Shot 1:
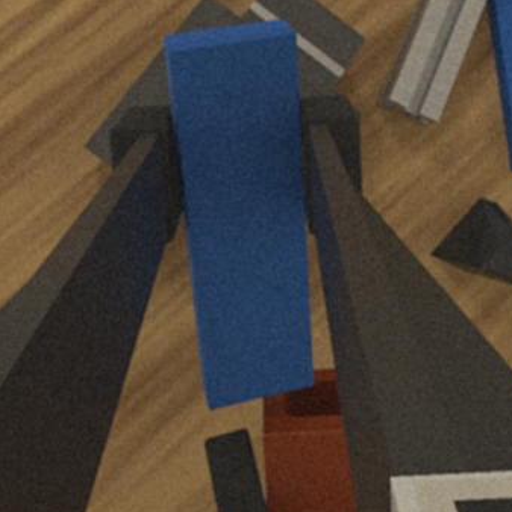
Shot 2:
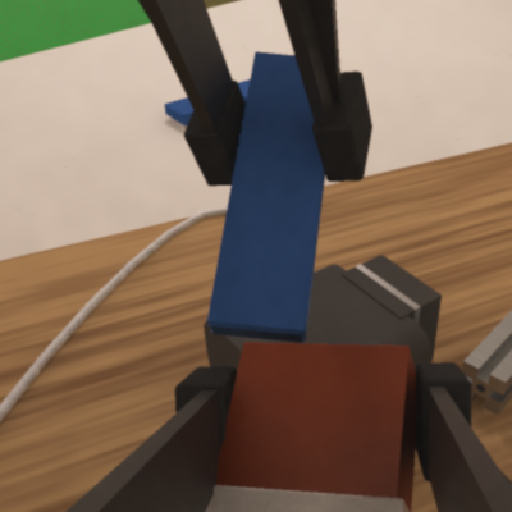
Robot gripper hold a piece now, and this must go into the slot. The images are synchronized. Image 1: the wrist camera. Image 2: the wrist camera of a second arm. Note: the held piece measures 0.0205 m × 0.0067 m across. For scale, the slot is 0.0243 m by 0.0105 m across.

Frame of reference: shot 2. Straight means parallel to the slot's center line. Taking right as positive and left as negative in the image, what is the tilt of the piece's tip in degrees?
3°

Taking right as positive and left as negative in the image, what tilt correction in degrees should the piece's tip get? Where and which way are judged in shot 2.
-3°

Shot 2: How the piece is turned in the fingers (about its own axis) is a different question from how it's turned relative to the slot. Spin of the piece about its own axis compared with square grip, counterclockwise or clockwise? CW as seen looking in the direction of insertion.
counterclockwise
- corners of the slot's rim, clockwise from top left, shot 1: x=284, y=383, x=404, y=376, x=413, y=411, x=285, y=417
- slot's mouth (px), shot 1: x=346, y=396
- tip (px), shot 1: x=258, y=388
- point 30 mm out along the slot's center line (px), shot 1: x=341, y=257
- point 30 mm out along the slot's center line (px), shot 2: x=351, y=243
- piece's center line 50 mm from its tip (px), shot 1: x=239, y=156
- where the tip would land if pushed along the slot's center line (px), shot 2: x=252, y=356

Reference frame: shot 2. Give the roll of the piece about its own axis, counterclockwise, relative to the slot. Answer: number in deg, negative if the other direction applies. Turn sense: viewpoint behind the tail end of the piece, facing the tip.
14
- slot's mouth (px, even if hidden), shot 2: x=334, y=364

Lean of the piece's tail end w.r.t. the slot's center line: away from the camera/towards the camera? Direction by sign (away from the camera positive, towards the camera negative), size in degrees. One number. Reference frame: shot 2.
-7
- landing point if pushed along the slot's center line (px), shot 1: x=260, y=411

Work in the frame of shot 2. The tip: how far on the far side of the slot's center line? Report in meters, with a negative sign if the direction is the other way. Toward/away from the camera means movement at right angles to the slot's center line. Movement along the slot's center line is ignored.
0.003
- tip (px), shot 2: x=256, y=334

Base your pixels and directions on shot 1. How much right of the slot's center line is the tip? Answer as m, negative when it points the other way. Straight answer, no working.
-0.017

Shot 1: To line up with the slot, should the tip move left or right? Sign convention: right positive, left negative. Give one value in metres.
0.017

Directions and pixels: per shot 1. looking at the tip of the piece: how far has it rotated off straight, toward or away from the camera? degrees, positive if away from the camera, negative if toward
+7°

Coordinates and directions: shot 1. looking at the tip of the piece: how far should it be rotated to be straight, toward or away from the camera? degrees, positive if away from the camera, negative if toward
-7°
